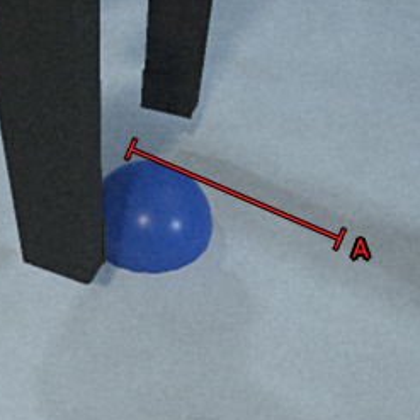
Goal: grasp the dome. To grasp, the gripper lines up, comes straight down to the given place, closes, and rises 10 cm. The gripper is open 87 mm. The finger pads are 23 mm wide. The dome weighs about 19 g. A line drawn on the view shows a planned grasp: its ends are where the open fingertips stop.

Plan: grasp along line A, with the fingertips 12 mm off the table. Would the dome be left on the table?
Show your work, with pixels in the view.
Open fingertips: (131, 149) and (339, 239)
Way in: clear.
The fingers overlap it by 10 mm from their tips.
They only catch its edge, so the first finger pushes it aside.
Answer: Yes.
